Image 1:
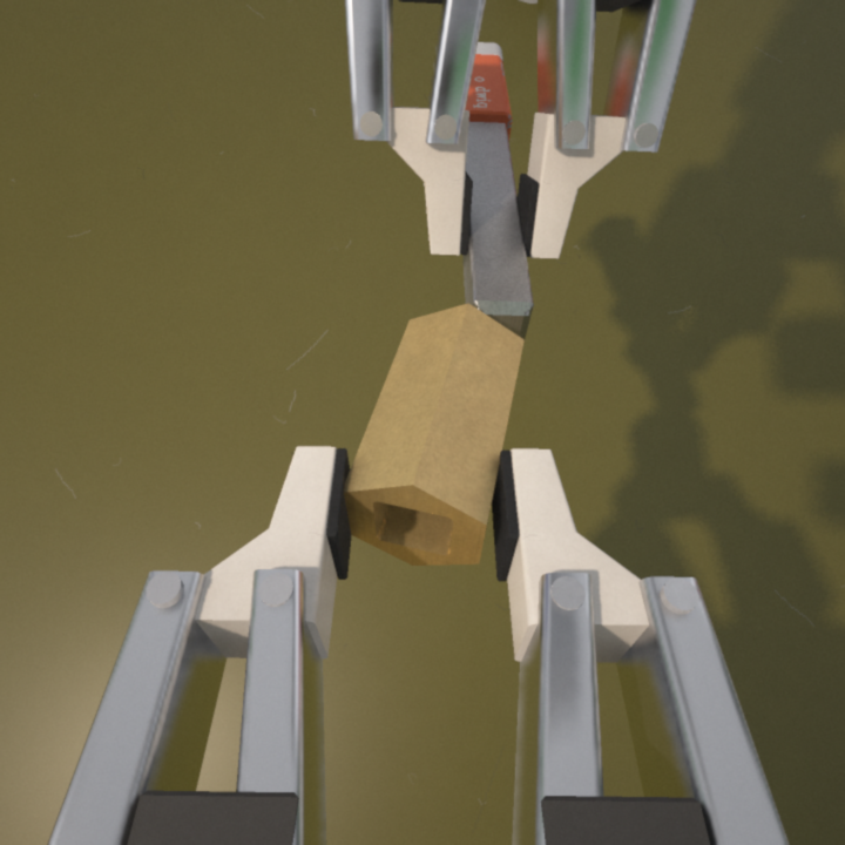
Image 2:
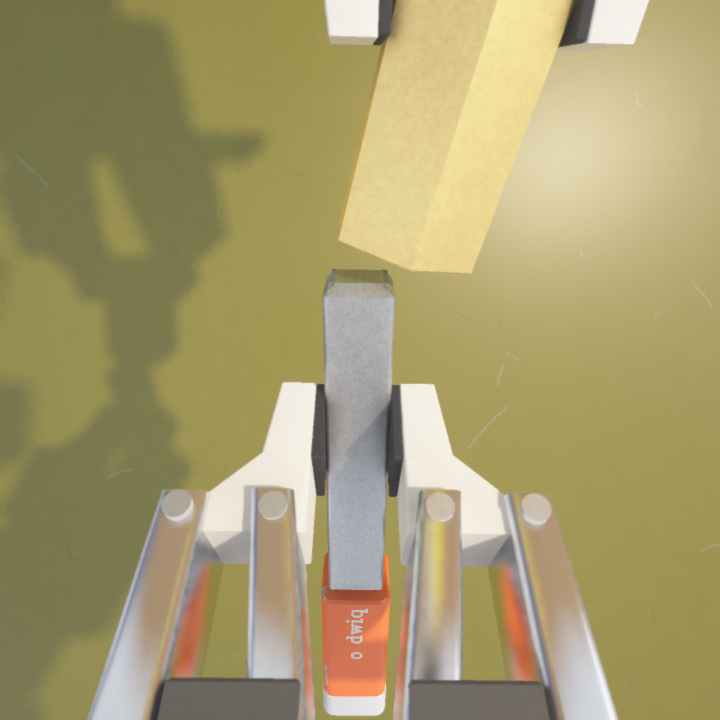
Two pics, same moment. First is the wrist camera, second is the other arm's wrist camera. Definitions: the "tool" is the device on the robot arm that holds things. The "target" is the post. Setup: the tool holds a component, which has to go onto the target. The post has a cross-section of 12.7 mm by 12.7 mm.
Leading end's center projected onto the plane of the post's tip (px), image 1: [463, 336]
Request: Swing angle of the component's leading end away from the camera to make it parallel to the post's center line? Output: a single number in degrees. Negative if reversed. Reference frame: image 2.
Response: -3
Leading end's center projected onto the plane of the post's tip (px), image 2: [400, 273]
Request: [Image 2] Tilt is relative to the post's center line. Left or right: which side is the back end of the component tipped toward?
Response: Right
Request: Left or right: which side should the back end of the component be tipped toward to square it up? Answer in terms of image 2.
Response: Left
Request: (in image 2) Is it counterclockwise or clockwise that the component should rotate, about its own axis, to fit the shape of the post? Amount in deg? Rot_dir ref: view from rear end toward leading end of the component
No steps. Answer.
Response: Clockwise, 2°
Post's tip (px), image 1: [500, 330]
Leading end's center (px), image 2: [401, 247]
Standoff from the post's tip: 4.8 mm
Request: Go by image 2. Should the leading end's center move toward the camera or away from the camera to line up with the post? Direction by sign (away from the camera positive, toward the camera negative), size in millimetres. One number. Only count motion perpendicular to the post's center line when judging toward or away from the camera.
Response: -2.6
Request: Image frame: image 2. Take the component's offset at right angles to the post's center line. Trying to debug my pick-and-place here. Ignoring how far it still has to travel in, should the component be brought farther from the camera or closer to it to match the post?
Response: Closer
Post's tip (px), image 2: [359, 276]
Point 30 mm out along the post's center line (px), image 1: [512, 448]
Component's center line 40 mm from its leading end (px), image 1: [417, 513]
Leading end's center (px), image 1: [464, 353]
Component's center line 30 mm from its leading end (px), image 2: [458, 61]
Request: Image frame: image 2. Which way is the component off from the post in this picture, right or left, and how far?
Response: Right, 7.5 mm
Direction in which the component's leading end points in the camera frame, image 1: [0.24, -0.75, 0.61]
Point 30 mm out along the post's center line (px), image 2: [361, 88]
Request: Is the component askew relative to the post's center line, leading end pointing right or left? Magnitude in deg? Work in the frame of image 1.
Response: Right, 13°
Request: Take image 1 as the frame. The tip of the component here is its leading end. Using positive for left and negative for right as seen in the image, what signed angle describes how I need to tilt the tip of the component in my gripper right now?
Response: 13°
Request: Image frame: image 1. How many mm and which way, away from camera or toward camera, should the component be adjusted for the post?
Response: 0.9 mm toward the camera.
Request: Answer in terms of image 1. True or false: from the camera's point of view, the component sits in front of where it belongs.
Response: False
